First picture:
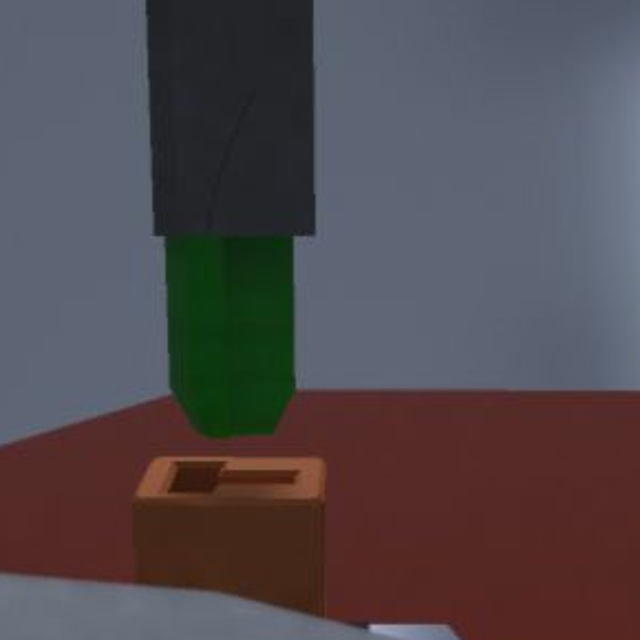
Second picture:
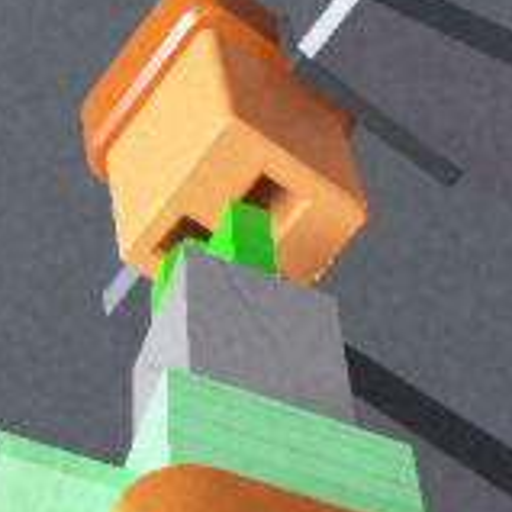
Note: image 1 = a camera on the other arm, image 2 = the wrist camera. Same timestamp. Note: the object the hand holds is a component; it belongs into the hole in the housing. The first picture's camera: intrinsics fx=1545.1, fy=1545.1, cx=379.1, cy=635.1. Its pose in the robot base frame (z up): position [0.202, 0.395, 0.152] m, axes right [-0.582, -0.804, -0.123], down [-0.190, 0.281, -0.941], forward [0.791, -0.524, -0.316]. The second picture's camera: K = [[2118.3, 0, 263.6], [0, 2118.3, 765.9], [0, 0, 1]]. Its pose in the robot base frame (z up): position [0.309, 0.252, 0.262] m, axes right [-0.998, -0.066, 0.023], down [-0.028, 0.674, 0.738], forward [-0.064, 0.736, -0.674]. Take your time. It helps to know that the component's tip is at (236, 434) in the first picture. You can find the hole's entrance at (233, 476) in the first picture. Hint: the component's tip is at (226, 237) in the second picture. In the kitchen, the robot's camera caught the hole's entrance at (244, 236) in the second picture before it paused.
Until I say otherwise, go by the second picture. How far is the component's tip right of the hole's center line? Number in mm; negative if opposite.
-1
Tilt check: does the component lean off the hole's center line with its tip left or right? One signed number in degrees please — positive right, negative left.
+3
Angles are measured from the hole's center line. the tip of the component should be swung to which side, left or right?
left
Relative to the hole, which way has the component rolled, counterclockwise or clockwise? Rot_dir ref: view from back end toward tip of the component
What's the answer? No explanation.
Counterclockwise
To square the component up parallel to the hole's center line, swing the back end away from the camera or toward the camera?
Away
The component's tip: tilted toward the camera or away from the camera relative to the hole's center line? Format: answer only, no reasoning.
Away
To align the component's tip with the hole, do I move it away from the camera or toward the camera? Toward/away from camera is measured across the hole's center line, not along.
Away
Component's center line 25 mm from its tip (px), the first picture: (228, 83)
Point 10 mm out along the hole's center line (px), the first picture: (229, 341)
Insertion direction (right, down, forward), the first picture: [-0.01, 0.94, 0.33]
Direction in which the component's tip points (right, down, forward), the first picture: [0.00, 0.97, 0.25]
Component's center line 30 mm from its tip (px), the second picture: (242, 455)
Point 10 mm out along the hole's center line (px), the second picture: (260, 305)
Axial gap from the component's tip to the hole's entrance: 3 mm
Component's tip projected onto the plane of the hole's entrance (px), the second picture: (222, 219)
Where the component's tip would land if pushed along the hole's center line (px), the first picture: (237, 469)
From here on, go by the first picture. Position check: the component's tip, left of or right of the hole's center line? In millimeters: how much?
0 mm
